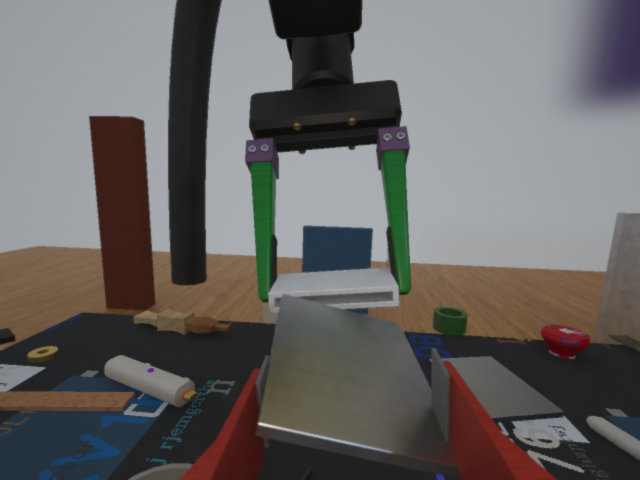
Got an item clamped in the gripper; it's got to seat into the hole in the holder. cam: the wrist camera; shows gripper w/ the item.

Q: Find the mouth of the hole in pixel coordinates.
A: [333, 300]
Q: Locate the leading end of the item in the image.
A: [340, 312]
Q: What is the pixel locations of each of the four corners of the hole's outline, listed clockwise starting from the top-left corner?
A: [274, 298], [392, 292], [393, 301], [275, 307]
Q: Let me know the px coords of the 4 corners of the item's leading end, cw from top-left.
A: [282, 293], [399, 323], [396, 331], [280, 301]
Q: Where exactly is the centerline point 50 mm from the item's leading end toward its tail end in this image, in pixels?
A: [353, 384]
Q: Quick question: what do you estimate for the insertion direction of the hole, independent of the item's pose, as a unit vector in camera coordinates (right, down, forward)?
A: [0.05, -0.22, 0.97]
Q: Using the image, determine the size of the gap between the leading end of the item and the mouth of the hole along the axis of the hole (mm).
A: 7.7 mm
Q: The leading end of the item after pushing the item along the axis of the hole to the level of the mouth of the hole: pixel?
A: [340, 306]
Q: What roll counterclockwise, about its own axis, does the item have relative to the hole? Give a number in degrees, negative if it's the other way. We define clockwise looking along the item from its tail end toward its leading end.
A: -21
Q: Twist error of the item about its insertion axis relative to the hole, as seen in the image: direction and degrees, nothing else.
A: clockwise 21°
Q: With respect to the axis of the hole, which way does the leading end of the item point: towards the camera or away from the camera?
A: towards
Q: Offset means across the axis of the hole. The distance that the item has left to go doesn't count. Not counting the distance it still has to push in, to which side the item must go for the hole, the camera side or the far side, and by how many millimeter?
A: To the camera side, 3.4 mm.
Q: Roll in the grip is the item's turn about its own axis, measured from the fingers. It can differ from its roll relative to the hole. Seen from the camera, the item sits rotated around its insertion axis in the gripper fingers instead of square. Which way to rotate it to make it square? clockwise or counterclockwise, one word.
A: counterclockwise
